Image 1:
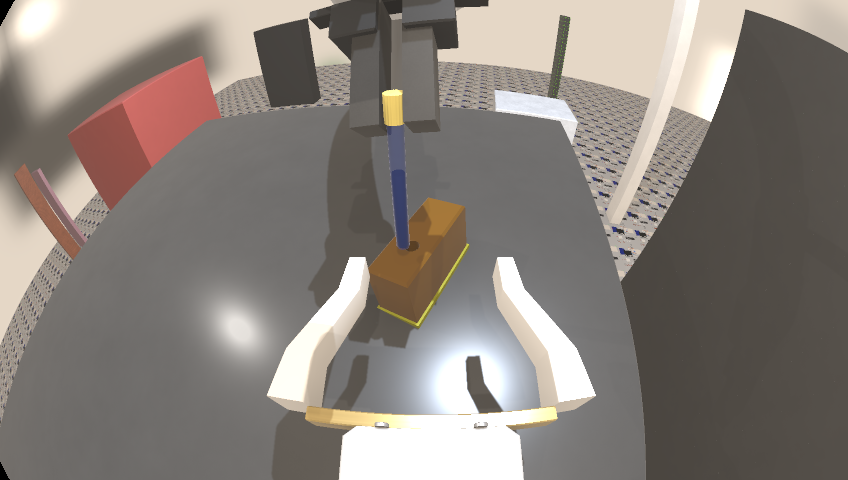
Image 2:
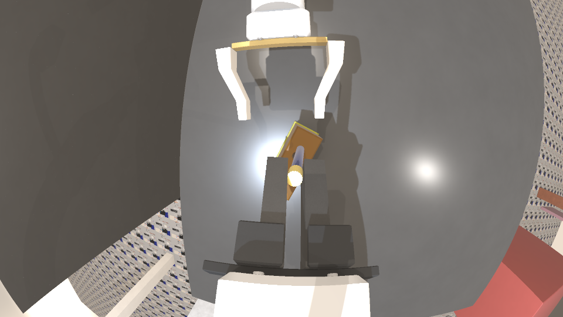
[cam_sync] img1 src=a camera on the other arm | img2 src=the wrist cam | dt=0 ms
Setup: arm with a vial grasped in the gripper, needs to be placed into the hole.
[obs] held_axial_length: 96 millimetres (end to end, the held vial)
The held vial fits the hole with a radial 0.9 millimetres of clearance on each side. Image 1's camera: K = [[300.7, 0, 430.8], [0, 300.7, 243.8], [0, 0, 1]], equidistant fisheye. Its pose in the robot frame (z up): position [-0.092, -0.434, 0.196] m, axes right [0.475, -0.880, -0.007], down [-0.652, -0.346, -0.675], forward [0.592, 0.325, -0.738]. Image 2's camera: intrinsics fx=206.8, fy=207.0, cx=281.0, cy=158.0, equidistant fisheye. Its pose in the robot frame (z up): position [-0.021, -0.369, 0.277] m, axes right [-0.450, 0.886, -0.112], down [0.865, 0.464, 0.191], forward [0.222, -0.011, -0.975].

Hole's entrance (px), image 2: (296, 156)
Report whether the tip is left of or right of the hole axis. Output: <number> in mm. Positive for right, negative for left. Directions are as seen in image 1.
-5.5
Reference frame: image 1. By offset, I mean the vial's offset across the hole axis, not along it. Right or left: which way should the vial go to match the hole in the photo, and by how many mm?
Right, 5.5 mm
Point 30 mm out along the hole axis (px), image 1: (404, 210)
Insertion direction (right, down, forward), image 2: [0.01, -0.24, 0.97]
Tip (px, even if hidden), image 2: (300, 149)
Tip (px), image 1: (403, 245)
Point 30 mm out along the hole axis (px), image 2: (298, 163)
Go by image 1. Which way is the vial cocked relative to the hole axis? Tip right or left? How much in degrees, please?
Left, 6°
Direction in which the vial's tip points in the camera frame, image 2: [0.13, -0.24, 0.96]
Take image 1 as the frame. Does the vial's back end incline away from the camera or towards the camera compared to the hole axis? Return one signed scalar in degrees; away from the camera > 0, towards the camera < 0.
-2
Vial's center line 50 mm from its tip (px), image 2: (298, 160)
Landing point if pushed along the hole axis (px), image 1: (405, 256)
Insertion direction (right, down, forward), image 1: [0.10, 0.71, 0.70]
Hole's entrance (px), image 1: (411, 245)
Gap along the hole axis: 10.4 mm
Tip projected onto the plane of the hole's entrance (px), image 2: (299, 147)
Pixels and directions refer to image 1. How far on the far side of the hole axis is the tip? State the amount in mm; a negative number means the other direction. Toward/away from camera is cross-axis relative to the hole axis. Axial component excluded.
-9.3
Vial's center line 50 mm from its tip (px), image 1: (398, 177)
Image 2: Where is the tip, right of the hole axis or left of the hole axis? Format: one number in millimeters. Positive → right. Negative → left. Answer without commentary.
+3.1
